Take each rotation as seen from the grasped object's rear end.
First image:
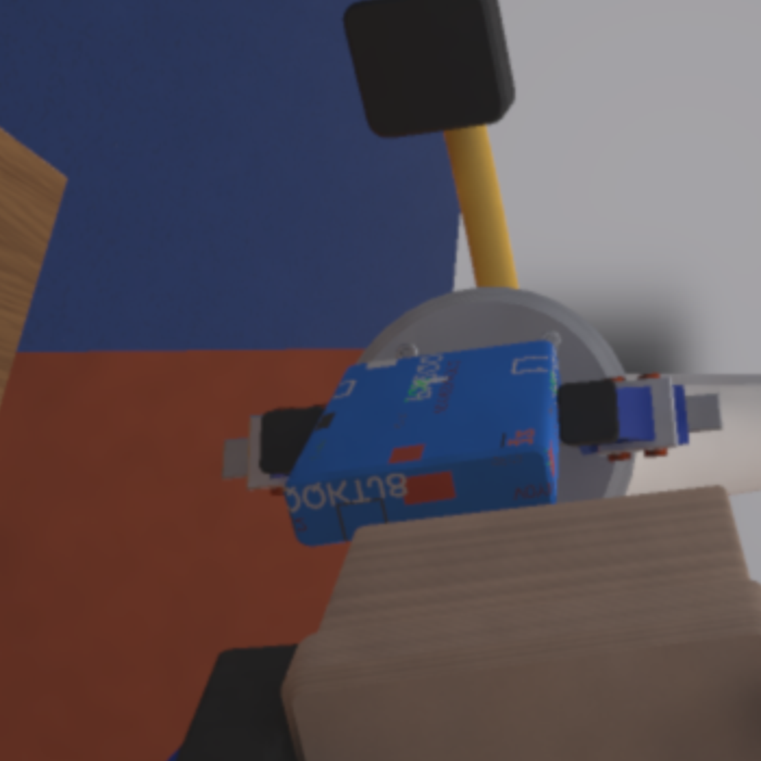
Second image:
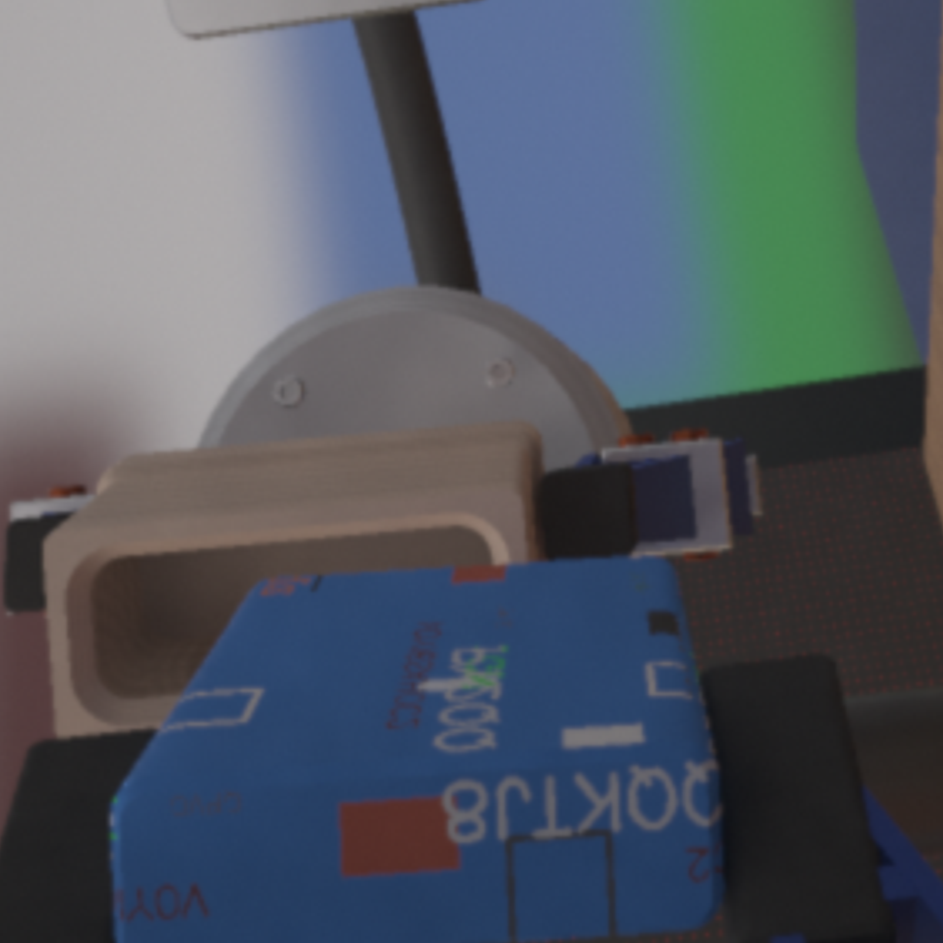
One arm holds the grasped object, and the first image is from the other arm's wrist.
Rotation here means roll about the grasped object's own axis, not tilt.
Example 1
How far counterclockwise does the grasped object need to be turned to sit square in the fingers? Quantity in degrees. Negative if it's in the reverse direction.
3
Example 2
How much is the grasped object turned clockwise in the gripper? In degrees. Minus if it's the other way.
3
